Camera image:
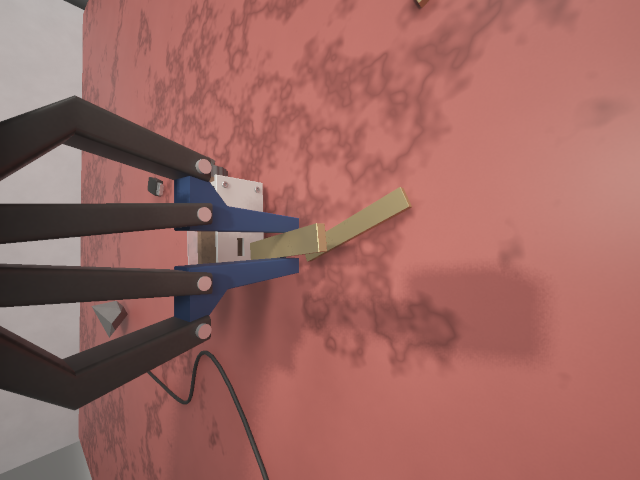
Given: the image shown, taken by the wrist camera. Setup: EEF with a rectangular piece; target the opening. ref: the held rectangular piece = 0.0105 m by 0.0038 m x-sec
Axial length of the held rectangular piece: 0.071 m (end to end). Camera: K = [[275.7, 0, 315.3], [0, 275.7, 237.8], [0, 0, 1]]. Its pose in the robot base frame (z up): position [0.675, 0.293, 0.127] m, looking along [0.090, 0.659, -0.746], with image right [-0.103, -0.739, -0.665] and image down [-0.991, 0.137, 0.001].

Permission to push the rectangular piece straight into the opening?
No. Swing the rectangular piece's rear end 4.7 degrees toward the bottom of the picture and 15.1 degrees further from the camera, pivoting on its tip. Shift the rectangular piece 3.2 mm toward the top of the picture and 5.0 mm further from the camera. Then guide it straight in.
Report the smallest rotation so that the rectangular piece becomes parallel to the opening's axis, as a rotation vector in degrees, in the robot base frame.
[15, -2, -5]
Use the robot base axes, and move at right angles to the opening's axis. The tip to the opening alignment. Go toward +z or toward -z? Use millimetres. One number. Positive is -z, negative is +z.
5.1
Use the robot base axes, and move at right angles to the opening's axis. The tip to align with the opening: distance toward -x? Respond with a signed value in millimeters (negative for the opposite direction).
-3.0
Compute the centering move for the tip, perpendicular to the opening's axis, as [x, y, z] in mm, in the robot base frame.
[3.0, -0.3, -5.1]
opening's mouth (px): (240, 246)
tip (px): (253, 252)
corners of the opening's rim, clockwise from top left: (237, 237), (244, 237), (244, 255), (237, 256)
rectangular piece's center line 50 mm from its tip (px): (294, 243)
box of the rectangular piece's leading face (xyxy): [249, 242, 257, 261]
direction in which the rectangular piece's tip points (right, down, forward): [-0.54, 0.12, 0.83]
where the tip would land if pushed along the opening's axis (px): (233, 251)
